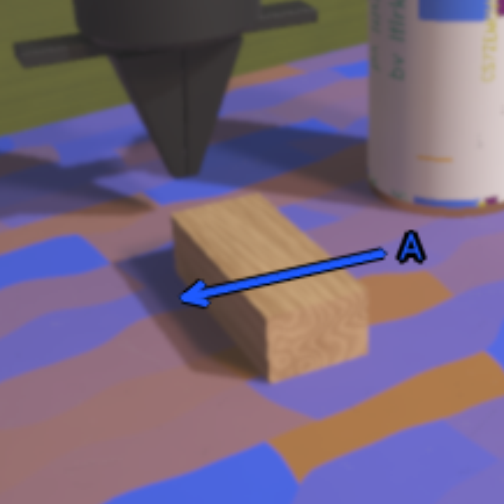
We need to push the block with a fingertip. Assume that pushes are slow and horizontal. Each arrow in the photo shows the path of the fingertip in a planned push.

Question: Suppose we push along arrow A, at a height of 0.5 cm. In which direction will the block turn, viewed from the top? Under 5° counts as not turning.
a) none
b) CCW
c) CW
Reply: b
